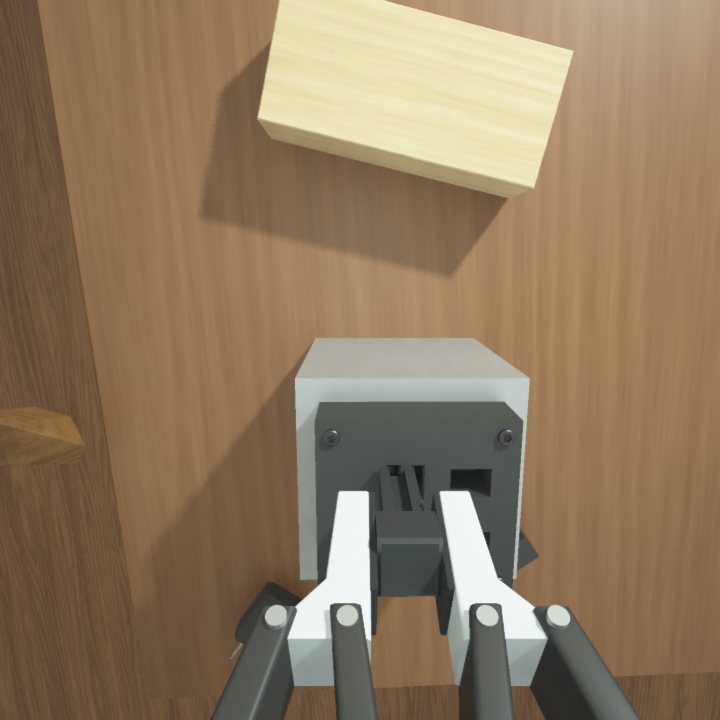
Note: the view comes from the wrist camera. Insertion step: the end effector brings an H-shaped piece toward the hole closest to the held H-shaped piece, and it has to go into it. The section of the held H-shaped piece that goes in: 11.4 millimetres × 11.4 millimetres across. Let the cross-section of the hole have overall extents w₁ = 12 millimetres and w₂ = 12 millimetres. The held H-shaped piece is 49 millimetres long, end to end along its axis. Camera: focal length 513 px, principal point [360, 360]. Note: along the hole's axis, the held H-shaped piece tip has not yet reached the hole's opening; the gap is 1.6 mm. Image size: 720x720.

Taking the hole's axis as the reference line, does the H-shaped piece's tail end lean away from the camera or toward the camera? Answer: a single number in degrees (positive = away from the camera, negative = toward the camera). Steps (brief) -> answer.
Tip at [396, 482]
30 mm back along its center line: [403, 529]
If it were straight, that would be at [403, 529]
The difference has a component of 0.0 px toward the camera
At about 3.29 px/mm, that's 0.0 / 3.29 = 0.0 mm
Its tail end leans asin(0.0 / 30) = 0° that way
Answer: 0
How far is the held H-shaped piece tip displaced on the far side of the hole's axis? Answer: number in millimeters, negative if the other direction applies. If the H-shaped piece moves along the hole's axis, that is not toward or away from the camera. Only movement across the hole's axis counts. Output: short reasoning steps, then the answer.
Tip at [396, 482], hole at [404, 483]
Gap along the axis ≈ 1.6 mm
Pushed straight in, it lands at [395, 480]
Its miss has a component of 4.1 px toward the camera
Scale that way ≈ 2.76 px/mm
Offset = 4.1 / 2.76 = 1.5 mm
Answer: -1.5
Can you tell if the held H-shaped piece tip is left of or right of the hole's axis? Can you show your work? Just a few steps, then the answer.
Tip at [396, 482], hole at [404, 483]
Gap along the axis ≈ 1.6 mm
Pushed straight in, it lands at [395, 480]
Its miss has a component of 8.6 px left
Scale that way ≈ 2.96 px/mm
Offset = 8.6 / 2.96 = 2.9 mm
Answer: left
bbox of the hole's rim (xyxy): [387, 466, 422, 499]
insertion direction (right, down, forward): [0.00, -0.20, 0.98]
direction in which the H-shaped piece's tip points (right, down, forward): [0.00, -0.20, 0.98]
